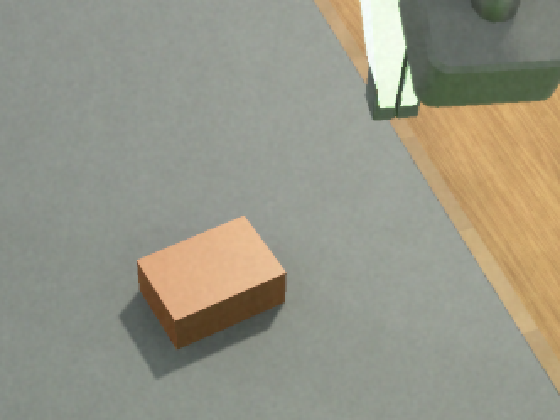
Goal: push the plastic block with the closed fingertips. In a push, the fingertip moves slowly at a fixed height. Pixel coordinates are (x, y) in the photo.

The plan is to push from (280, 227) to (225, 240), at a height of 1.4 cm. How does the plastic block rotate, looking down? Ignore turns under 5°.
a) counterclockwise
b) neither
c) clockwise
a
